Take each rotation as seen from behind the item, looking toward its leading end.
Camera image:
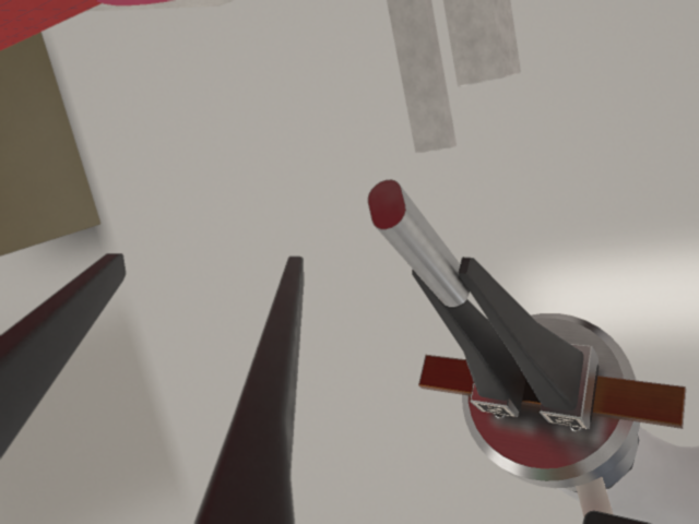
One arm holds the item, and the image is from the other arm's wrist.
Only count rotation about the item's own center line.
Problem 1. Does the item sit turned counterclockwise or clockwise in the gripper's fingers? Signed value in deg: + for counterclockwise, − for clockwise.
-28
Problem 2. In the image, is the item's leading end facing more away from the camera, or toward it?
Toward
